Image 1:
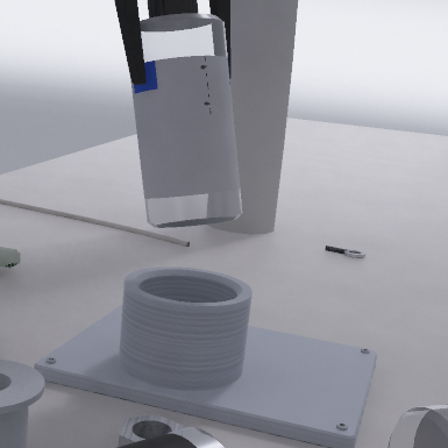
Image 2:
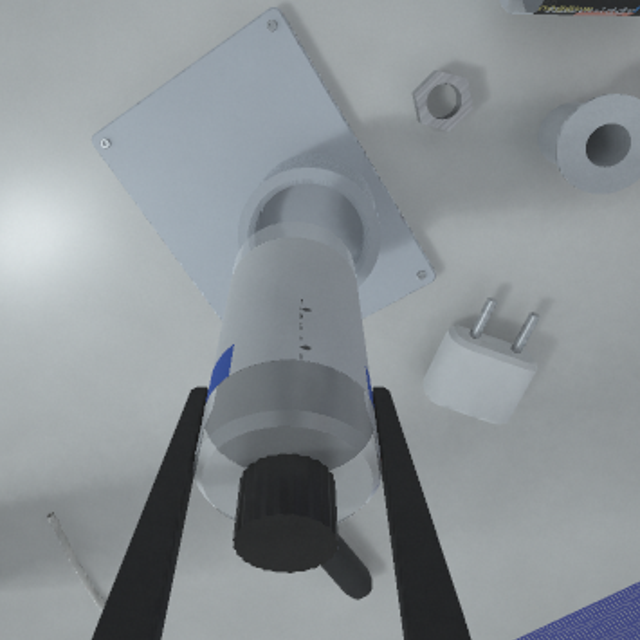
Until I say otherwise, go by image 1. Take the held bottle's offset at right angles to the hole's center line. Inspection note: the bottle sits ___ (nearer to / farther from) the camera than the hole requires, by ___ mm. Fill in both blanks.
Farther from, 3.8 mm
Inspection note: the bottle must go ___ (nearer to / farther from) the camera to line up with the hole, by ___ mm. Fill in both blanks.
Nearer to, 3.8 mm
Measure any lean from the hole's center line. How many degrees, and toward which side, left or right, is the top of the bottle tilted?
12 degrees, left
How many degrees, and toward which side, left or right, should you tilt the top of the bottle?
12 degrees, right
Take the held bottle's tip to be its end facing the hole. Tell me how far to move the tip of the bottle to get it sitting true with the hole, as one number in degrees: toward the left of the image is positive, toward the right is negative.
12°
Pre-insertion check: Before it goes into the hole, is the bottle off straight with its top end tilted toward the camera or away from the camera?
Its top end is tilted 8° away from the camera.
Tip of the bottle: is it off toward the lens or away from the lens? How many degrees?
Toward the lens, 8°
